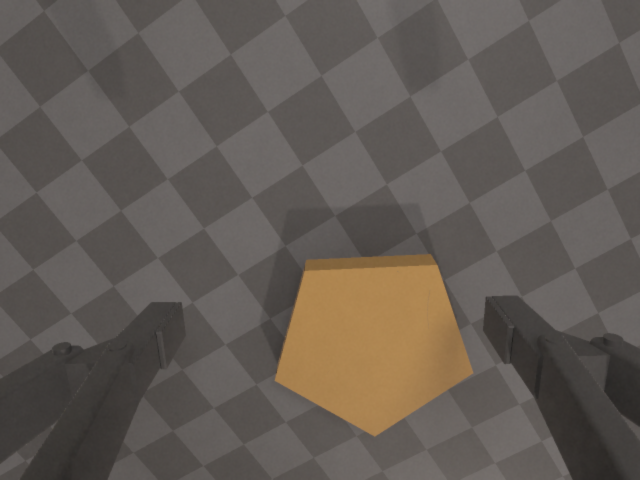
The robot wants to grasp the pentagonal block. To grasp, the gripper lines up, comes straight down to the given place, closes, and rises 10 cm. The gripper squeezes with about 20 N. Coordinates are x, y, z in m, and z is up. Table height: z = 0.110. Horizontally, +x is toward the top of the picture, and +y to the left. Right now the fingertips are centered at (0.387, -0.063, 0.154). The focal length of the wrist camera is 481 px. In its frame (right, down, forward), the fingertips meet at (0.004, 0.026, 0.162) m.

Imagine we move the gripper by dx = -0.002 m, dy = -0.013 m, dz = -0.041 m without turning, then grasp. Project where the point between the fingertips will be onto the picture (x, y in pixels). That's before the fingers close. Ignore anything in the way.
(363, 277)

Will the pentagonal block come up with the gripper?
Yes.
